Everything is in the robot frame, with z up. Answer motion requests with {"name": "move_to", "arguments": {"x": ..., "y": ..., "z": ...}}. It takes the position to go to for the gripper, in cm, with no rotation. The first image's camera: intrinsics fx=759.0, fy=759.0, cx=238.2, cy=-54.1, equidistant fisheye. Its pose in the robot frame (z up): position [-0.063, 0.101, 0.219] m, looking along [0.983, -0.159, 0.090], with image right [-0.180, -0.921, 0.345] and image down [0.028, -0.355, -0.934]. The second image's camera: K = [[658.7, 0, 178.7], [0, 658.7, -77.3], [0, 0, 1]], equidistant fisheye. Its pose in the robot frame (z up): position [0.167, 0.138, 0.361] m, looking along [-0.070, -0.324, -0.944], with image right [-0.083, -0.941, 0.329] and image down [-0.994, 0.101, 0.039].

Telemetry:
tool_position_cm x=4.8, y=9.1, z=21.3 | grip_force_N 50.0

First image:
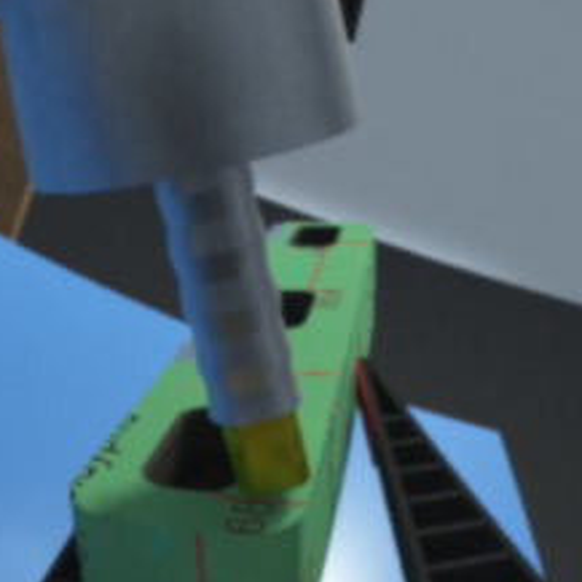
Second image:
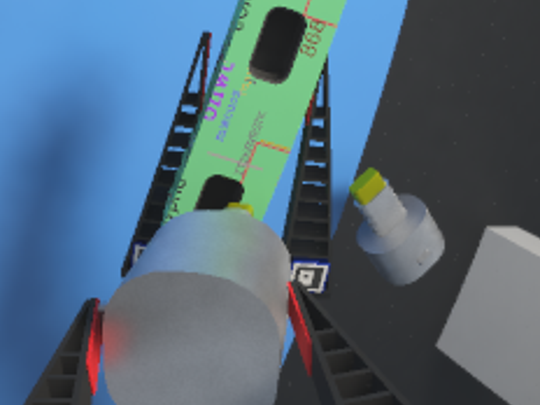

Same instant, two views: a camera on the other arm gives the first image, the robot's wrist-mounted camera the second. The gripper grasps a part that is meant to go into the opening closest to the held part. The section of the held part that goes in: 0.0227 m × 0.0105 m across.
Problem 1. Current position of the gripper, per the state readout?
x=4.8, y=9.1, z=21.3
